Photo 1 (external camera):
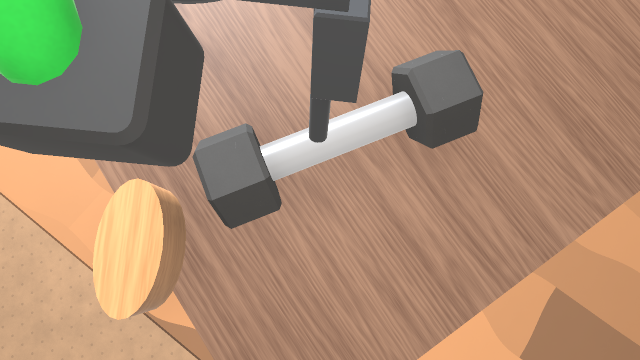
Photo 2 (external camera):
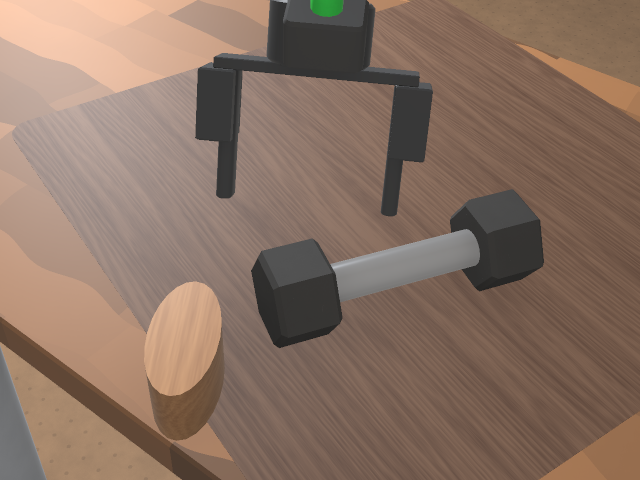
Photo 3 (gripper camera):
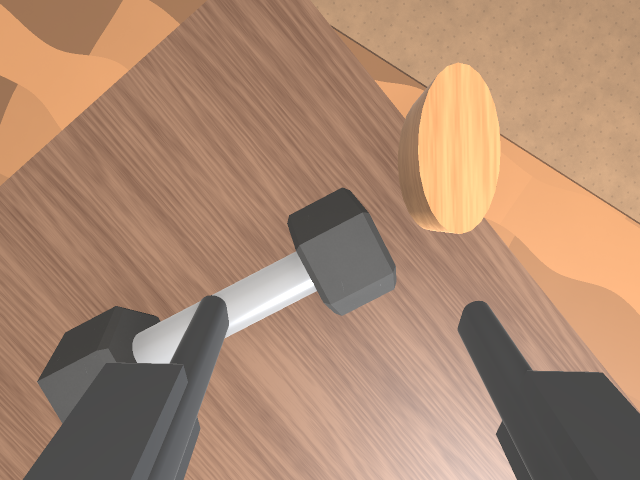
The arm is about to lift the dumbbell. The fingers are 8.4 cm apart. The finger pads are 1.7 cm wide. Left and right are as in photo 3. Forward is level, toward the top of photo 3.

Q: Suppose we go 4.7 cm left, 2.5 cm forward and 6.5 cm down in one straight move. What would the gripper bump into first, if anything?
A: The dumbbell
